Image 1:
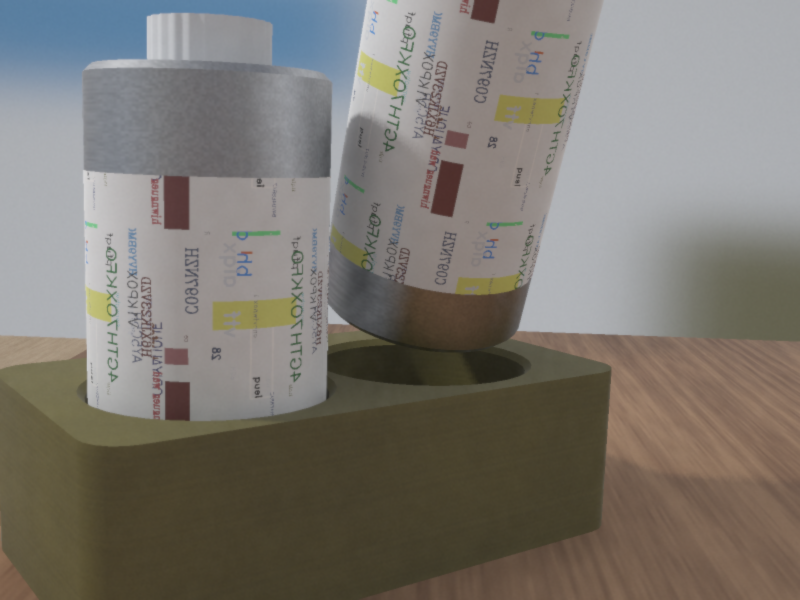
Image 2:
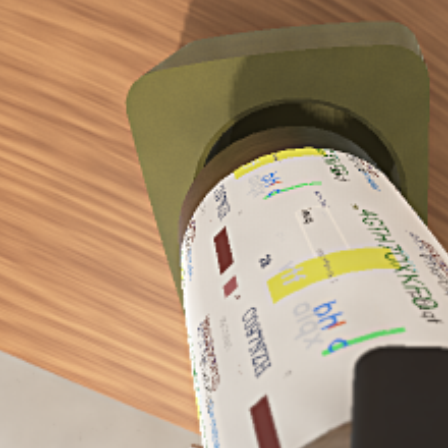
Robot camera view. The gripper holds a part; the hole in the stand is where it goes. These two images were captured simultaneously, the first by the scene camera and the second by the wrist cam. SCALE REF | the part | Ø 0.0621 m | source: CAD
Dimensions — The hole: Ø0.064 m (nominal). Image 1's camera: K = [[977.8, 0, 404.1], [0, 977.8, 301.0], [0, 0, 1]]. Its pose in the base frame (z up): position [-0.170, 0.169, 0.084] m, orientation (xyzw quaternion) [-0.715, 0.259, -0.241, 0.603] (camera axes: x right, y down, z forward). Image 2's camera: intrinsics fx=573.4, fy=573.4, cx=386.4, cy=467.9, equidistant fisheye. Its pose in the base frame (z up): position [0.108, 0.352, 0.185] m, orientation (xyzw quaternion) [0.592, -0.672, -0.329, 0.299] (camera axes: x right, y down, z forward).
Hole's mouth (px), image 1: (421, 359)
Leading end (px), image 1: (419, 306)
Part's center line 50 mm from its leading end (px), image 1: (452, 151)
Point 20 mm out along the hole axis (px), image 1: (423, 295)
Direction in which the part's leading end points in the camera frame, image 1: [-0.18, 0.89, 0.41]
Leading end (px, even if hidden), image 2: (285, 223)
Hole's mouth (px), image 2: (298, 199)
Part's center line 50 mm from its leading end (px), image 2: (327, 325)
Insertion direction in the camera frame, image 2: [-0.01, -0.80, 0.60]
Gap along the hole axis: 16.3 mm
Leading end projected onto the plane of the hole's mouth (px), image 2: (291, 199)
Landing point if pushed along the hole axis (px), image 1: (417, 358)
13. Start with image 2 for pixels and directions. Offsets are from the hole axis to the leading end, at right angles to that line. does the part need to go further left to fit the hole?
no
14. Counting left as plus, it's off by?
2.0 mm
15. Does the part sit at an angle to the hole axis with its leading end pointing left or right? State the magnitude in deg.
Left, 17.4 degrees
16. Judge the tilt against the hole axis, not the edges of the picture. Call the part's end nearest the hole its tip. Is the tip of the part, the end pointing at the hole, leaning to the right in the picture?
No
